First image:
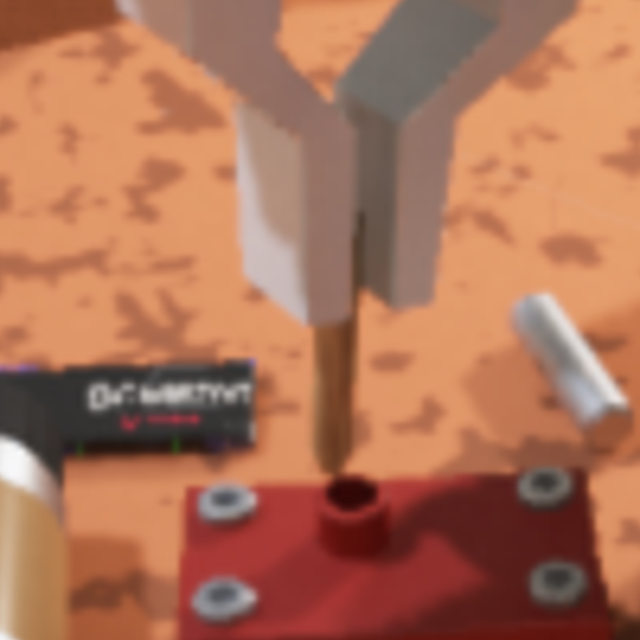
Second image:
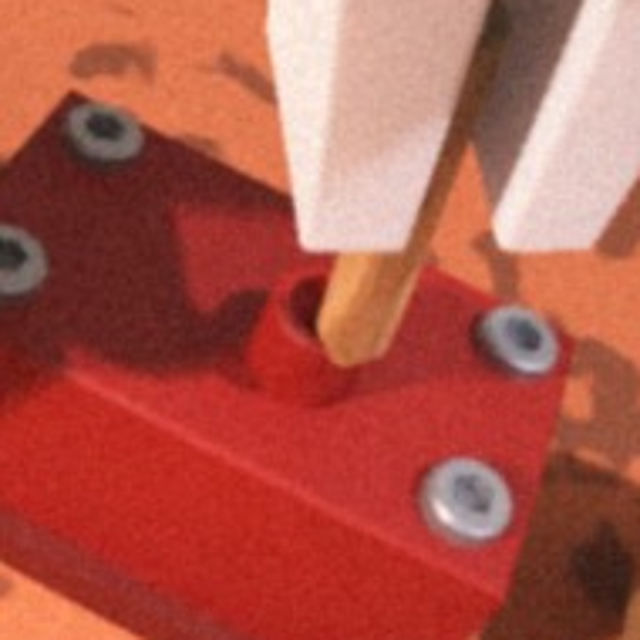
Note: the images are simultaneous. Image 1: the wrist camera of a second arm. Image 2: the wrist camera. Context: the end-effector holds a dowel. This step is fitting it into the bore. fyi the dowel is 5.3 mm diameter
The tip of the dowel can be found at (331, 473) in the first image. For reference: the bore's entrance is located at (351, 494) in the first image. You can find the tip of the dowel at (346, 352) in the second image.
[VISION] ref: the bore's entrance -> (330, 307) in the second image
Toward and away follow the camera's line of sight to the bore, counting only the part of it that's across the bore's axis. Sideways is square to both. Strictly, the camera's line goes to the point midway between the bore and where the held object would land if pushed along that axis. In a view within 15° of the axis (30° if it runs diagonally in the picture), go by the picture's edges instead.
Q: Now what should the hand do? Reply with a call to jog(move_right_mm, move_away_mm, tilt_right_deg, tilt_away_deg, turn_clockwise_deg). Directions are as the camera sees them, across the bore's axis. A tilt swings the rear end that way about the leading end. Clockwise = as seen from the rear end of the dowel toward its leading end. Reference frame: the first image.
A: jog(2.2, -3.8, -6, -11, 0)
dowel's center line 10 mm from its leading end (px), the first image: (333, 397)
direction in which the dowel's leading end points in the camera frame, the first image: [-0.10, 0.95, 0.29]
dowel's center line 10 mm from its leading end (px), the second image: (376, 271)
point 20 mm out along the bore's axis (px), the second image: (433, 103)
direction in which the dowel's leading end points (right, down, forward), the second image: [0.01, 0.62, 0.79]
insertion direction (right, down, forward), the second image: [-0.16, 0.70, 0.70]
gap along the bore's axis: 0.4 mm
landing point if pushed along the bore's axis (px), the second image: (344, 355)
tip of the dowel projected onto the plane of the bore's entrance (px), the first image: (331, 476)
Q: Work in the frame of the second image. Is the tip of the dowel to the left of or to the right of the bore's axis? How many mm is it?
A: 2.5 mm right
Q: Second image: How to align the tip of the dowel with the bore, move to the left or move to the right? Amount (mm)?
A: 2.5 mm left
